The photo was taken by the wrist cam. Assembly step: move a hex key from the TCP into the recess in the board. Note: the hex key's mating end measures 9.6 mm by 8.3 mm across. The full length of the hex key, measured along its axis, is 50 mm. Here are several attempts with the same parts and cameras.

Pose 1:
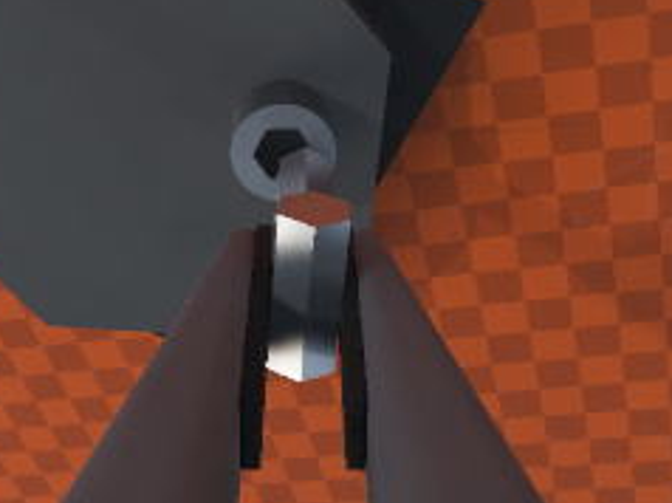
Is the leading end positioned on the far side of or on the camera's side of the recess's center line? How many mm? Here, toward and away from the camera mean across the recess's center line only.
far side, 3.4 mm
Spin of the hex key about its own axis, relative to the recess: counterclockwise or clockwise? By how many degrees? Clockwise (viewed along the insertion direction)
counterclockwise, 23 degrees
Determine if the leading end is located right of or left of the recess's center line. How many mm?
right, 3.2 mm
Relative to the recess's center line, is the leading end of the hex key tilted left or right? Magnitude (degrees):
right, 2 degrees
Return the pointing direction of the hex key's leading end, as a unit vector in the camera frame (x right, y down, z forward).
[0.01, -0.33, 0.94]

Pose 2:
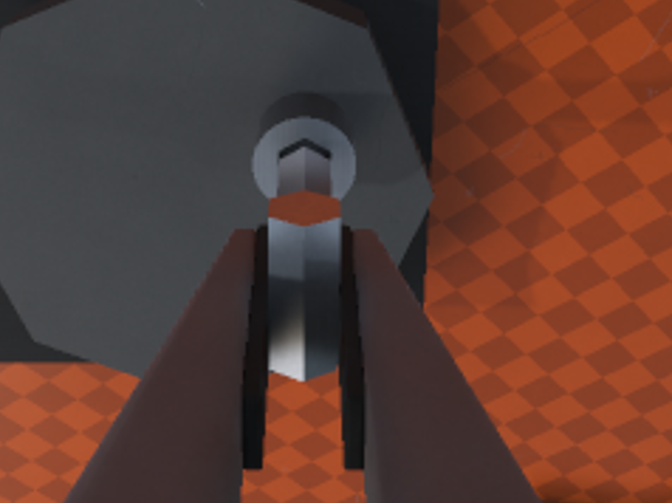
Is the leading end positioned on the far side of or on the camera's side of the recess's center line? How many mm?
0.0 mm
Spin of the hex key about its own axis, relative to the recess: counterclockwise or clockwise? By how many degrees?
0 degrees
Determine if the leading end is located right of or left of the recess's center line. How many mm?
0.0 mm
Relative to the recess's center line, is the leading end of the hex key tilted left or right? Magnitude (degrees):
0 degrees
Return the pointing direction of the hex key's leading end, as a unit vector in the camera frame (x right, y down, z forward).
[0.01, -0.33, 0.94]

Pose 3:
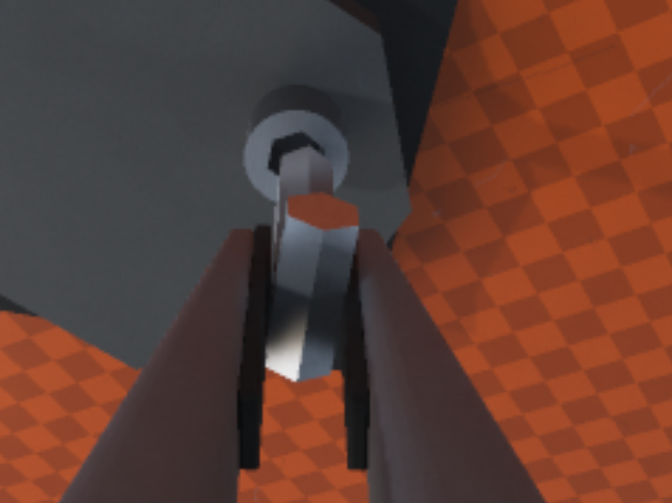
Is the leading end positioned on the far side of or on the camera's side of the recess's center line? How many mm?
far side, 1.3 mm
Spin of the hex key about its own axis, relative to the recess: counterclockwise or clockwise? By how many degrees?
counterclockwise, 3 degrees
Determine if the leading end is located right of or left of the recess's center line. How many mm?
right, 1.5 mm
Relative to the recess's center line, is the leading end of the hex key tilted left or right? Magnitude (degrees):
0 degrees
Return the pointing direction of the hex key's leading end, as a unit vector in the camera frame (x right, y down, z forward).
[0.02, -0.34, 0.94]

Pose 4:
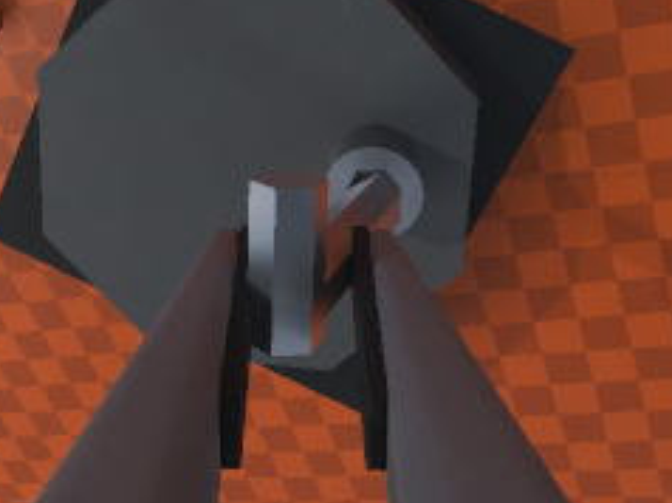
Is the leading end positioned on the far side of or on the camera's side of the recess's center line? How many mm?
camera's side, 2.5 mm
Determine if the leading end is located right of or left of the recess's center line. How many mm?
right, 0.9 mm
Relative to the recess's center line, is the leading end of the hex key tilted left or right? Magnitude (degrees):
right, 13 degrees
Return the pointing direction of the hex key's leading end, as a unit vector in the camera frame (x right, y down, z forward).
[0.33, -0.16, 0.93]

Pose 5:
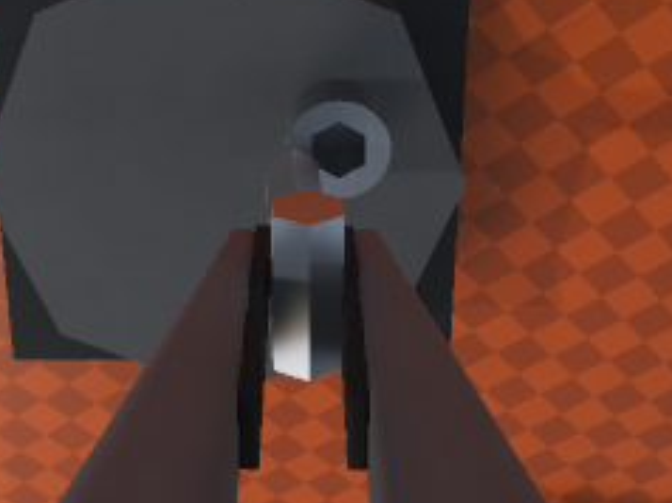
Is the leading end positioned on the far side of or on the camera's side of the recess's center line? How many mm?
far side, 2.8 mm
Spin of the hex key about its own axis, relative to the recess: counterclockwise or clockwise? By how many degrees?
0 degrees
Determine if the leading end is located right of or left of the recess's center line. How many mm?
left, 7.9 mm
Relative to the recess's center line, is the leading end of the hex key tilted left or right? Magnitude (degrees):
left, 3 degrees
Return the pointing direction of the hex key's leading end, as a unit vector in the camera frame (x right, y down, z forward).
[-0.04, -0.32, 0.94]

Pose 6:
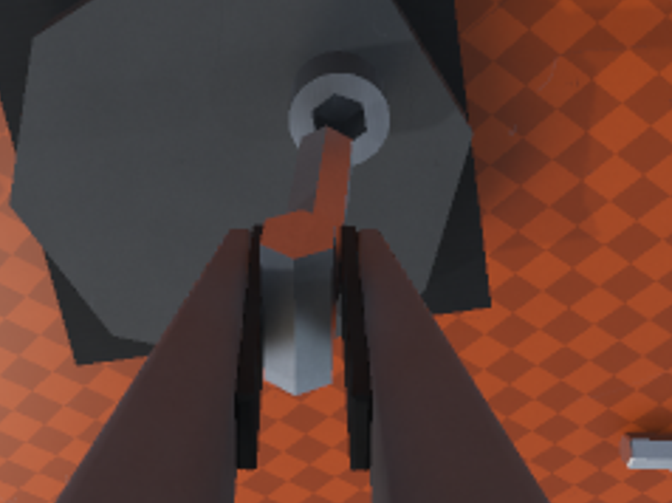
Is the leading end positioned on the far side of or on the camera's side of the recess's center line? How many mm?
far side, 1.3 mm
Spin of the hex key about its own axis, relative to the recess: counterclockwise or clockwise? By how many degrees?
clockwise, 10 degrees
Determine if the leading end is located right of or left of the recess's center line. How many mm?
left, 2.4 mm
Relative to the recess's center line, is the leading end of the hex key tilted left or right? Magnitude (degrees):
right, 6 degrees
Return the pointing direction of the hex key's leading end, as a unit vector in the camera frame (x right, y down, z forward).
[0.11, -0.46, 0.88]

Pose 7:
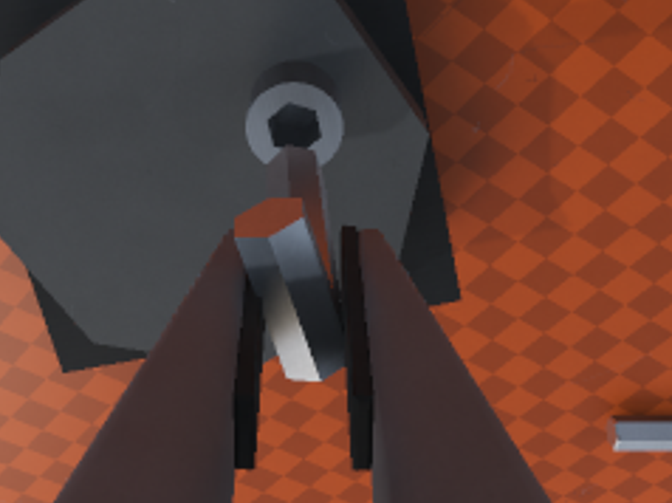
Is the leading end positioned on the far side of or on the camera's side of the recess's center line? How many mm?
far side, 1.5 mm
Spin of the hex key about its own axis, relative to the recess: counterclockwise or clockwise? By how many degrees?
counterclockwise, 5 degrees
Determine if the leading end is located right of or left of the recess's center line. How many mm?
right, 0.3 mm
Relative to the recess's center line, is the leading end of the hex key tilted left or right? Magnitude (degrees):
left, 3 degrees
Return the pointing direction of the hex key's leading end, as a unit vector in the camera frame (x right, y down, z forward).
[-0.03, -0.35, 0.94]
